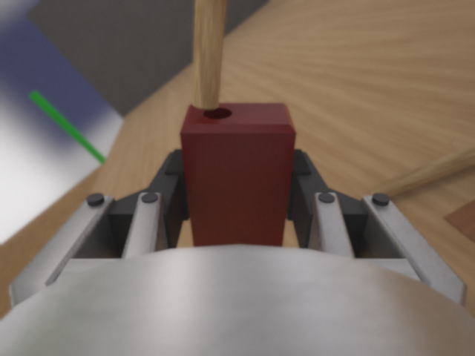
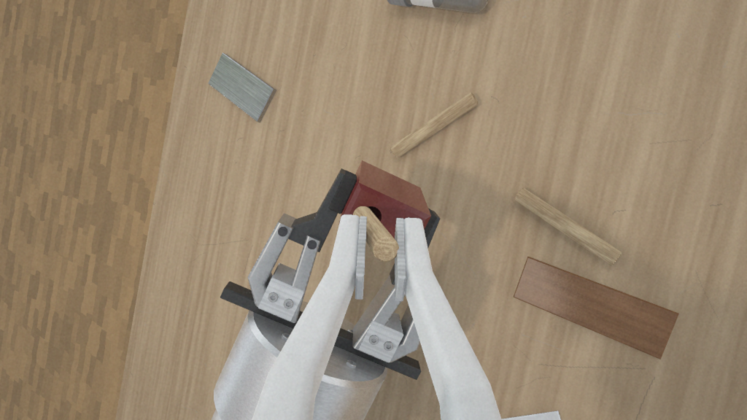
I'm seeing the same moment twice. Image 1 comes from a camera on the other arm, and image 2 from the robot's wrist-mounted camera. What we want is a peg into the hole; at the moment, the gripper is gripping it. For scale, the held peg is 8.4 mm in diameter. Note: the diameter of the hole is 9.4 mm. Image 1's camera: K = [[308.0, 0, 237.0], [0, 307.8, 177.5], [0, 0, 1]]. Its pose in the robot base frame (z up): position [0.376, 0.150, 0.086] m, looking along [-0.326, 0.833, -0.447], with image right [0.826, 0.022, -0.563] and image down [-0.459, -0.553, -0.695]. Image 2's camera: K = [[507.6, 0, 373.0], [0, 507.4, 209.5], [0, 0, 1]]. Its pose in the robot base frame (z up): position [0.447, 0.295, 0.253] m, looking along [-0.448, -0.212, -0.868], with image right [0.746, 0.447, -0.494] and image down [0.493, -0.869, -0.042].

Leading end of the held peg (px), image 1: (205, 106)
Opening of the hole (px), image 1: (217, 113)
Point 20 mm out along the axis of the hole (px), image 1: (215, 48)
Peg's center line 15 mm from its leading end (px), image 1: (208, 56)
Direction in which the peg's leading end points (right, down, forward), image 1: [-0.10, 0.89, 0.45]
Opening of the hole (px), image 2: (370, 216)
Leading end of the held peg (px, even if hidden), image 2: (362, 215)
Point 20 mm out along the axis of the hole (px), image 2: (370, 230)
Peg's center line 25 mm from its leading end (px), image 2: (370, 227)
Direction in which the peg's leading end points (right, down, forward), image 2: [-0.15, -0.17, 0.97]
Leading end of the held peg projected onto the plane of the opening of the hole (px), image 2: (362, 214)
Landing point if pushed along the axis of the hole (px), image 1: (205, 113)
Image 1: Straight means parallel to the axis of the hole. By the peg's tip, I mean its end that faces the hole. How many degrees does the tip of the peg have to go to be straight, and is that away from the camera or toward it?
8°, away from the camera
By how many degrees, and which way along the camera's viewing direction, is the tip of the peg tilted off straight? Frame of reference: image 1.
8° toward the camera
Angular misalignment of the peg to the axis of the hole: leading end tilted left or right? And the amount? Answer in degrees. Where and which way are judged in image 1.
6° left
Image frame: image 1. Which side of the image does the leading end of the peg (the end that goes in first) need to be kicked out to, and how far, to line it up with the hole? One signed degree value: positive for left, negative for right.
-6°
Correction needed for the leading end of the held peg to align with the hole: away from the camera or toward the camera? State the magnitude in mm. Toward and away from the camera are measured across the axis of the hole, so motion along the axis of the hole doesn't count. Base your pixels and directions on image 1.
0.2 mm away
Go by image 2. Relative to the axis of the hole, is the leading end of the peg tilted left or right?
Left
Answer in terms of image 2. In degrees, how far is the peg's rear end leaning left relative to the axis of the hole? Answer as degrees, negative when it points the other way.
-8
